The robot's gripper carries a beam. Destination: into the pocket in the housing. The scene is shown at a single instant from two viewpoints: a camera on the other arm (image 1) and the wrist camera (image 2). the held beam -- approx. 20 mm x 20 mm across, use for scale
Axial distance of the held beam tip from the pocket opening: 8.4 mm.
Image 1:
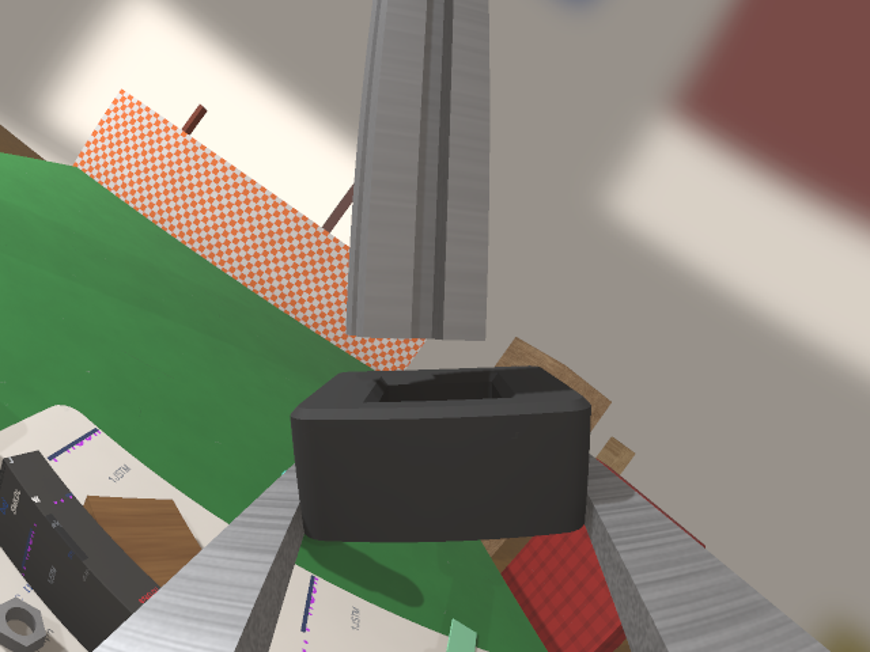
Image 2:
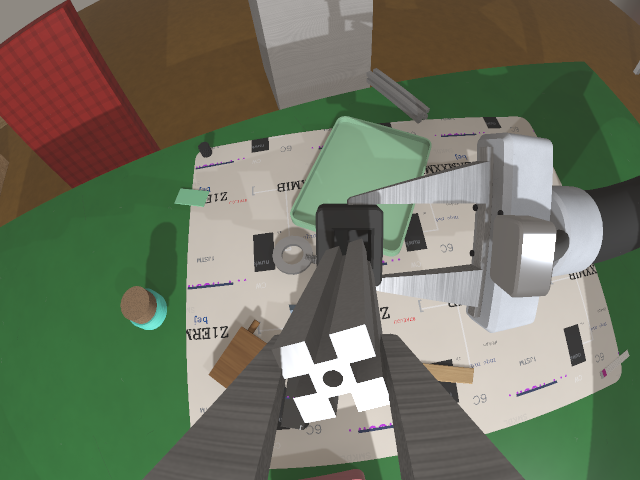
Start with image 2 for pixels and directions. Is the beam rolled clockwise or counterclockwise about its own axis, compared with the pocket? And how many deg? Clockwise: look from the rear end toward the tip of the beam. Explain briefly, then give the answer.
Across its tip, its midline runs from [332, 267] to [367, 256]
Matched to the pocket, that would run from [331, 261] to [368, 262]
So it's rolled about 19° counterclockwise
Answer: counterclockwise, 19°
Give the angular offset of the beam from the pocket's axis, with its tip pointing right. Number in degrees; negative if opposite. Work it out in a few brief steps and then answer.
Tip at [349, 262]
50 mm back along its center line: [346, 289]
If it were straight, that would be at [355, 297]
The difference has a component of 9.1 px left
At about 2.57 px/mm, that's 9.1 / 2.57 = 3.5 mm
Its rear end leans asin(3.5 / 50) = 4° that way, so its tip points right
Answer: 4
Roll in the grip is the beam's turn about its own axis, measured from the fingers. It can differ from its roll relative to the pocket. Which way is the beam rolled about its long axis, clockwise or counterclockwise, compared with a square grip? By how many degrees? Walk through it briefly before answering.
Across its tip, its midline runs from [332, 267] to [367, 256]
Square in the fingers, that would run from [331, 261] to [368, 262]
So it's rolled about 19° counterclockwise
Answer: counterclockwise, 19°
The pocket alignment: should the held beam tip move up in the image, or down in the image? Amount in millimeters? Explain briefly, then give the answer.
Tip at [349, 262], pocket at [352, 248]
Gap along the axis ≈ 8.4 mm
Pushed straight in, it lands at [349, 257]
Its miss has a component of 8.9 px down in the image
Scale that way ≈ 1.76 px/mm
Offset = 8.9 / 1.76 = 5.1 mm
Answer: up, 5.1 mm
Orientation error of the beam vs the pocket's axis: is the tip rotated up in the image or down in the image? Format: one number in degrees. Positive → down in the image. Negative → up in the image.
4
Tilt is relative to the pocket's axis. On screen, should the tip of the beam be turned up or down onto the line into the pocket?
up
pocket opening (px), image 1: [440, 385]
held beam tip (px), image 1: [409, 337]
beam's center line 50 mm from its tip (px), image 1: [421, 80]
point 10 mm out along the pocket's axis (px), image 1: [438, 328]
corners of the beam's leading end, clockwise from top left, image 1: [345, 334], [444, 337], [485, 341], [363, 337]
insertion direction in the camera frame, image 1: [0.03, 1.00, 0.06]
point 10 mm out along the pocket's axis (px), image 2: [353, 253]
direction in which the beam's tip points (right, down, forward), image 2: [0.11, -0.15, 0.98]
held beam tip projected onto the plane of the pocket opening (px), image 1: [411, 384]
